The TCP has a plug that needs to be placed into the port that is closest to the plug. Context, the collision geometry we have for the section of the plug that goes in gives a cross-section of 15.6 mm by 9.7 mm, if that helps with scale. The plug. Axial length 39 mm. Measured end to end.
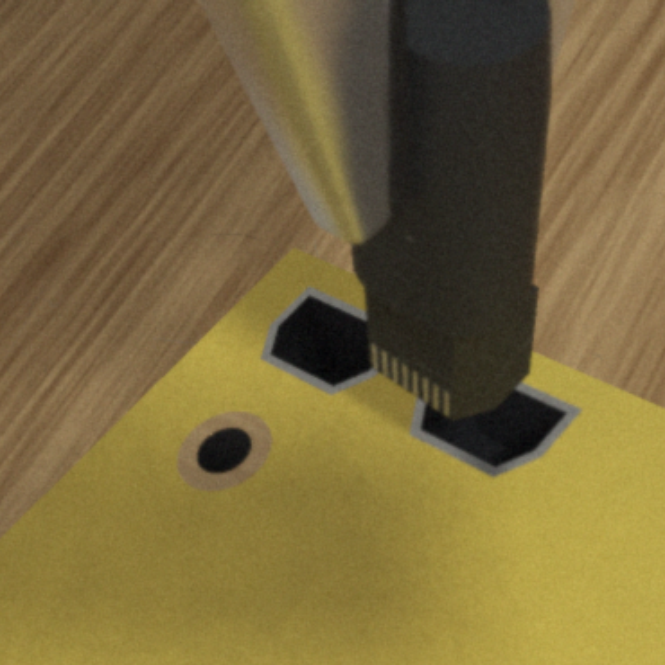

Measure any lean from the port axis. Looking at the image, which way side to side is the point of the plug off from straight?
Left

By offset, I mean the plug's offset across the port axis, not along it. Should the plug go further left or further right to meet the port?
right

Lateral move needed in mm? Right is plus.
2.9 mm

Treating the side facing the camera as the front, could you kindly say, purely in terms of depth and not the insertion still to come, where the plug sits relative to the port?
In front of it

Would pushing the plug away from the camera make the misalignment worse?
No

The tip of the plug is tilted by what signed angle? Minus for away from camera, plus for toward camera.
-6°
